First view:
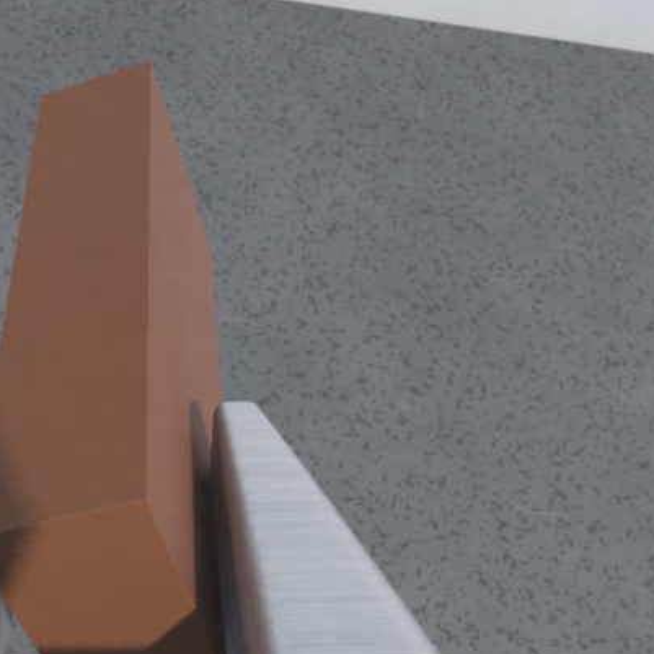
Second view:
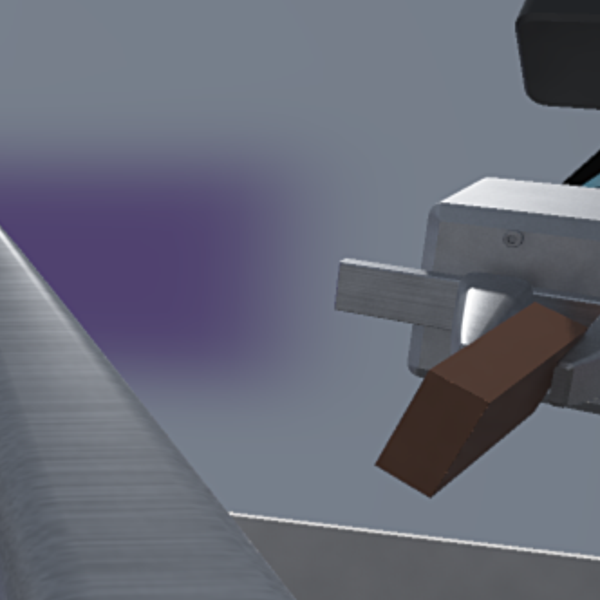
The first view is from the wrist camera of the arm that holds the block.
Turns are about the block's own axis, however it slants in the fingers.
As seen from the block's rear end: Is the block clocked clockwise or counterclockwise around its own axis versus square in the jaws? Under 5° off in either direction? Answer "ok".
counterclockwise

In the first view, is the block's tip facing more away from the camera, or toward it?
away
